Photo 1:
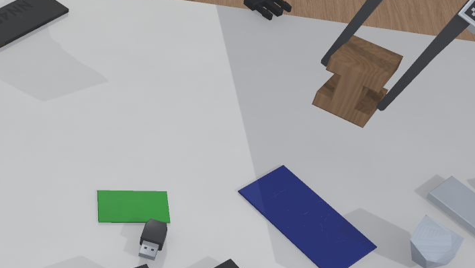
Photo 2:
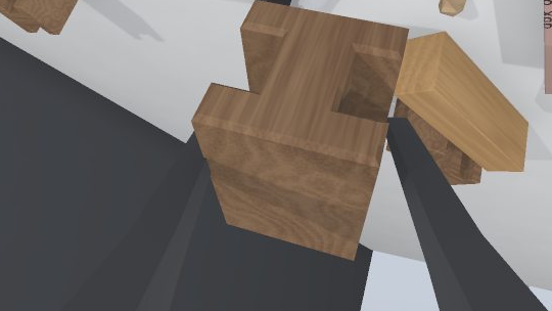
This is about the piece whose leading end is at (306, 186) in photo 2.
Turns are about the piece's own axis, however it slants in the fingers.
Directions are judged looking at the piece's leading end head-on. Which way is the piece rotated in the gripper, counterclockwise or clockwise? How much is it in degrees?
16 degrees counterclockwise
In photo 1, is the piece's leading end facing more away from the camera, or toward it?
toward
